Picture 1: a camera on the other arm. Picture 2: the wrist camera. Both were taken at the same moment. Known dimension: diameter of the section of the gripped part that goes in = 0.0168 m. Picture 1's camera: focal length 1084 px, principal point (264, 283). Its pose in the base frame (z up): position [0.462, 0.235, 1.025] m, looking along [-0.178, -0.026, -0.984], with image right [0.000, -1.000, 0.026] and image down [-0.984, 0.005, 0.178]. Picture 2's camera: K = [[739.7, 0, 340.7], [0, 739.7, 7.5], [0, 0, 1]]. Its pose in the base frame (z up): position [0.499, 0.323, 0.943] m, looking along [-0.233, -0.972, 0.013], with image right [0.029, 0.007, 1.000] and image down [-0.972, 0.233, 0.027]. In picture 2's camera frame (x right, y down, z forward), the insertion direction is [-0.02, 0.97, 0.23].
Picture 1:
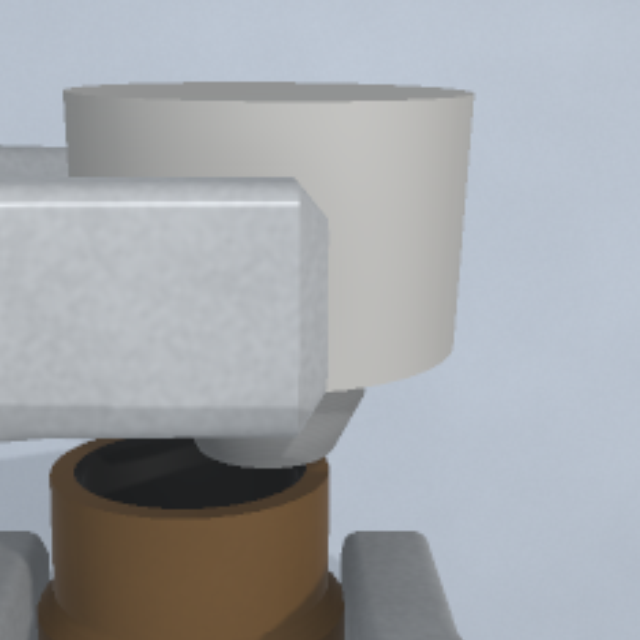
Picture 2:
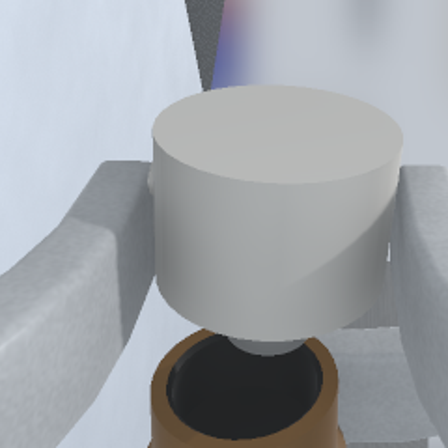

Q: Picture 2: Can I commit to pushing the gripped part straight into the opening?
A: No. Tilt the gripped part's rear end 3° left, pivoting on its tip. Move the gripped part 3.0 mm left and 6.3 mm toward the camera. Then push it straight in.
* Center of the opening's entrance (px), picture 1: (190, 465)
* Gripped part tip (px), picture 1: (265, 441)
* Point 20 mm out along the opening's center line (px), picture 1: (188, 242)
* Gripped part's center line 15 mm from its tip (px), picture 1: (267, 272)
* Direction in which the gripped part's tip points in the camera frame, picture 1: [-0.01, 0.97, 0.22]
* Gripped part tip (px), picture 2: (268, 326)
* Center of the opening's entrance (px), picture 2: (245, 378)
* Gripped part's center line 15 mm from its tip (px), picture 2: (273, 229)
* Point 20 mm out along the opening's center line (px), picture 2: (244, 242)
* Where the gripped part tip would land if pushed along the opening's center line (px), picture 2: (268, 344)
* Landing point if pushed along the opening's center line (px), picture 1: (265, 474)
